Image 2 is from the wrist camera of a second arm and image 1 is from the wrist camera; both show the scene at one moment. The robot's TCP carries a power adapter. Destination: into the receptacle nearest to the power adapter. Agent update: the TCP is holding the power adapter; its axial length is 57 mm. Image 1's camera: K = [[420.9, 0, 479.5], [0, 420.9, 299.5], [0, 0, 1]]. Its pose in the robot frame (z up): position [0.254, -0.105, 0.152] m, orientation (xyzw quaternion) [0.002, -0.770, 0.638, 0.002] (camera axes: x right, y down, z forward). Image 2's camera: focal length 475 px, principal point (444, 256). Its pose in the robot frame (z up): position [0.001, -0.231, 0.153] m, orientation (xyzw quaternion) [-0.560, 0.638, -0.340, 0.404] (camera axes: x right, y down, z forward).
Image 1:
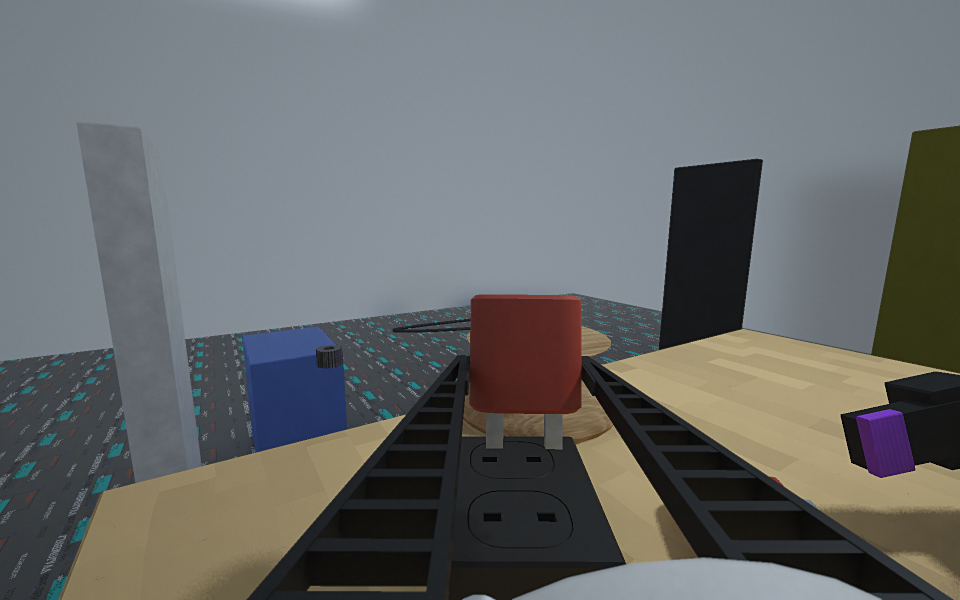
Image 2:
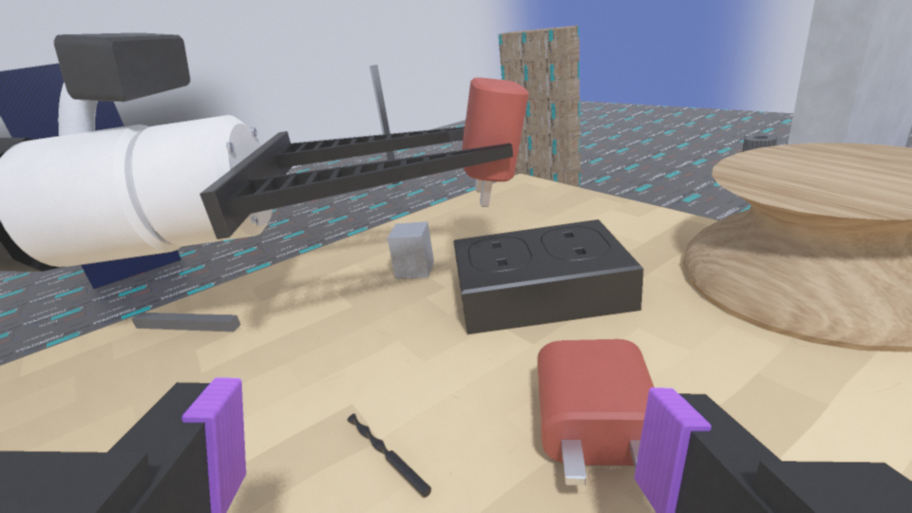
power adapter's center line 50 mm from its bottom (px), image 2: (496, 98)
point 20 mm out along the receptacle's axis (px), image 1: (520, 471)
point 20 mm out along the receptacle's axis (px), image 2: (495, 220)
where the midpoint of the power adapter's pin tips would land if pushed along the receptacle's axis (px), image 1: (521, 528)

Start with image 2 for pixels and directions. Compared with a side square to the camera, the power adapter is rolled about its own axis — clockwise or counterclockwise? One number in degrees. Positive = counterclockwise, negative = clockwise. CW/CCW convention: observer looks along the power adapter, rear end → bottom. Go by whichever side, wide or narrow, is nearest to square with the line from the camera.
10
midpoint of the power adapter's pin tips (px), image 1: (523, 448)
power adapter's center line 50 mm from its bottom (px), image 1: (524, 315)
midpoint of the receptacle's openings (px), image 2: (499, 253)

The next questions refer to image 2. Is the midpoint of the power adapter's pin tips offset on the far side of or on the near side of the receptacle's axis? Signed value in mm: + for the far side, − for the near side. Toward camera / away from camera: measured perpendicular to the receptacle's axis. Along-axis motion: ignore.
-1
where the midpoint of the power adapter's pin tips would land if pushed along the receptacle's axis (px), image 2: (487, 255)
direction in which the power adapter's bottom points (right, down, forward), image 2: [-0.11, 0.89, 0.44]
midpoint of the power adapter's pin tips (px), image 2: (481, 197)

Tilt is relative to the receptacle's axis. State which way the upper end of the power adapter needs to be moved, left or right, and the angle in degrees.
Left, 14 degrees

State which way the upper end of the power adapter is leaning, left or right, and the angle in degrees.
Right, 14 degrees
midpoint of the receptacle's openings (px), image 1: (519, 516)

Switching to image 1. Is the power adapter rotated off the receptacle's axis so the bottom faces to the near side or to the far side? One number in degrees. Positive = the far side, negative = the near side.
-14

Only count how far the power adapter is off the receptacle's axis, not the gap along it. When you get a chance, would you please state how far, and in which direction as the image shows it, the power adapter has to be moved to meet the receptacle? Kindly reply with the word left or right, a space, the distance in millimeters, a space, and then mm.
left 1 mm

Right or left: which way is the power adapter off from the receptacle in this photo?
It's off to the right.

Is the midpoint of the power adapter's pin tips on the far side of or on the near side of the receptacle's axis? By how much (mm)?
near side, 6 mm

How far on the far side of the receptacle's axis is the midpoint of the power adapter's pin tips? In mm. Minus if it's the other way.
-6
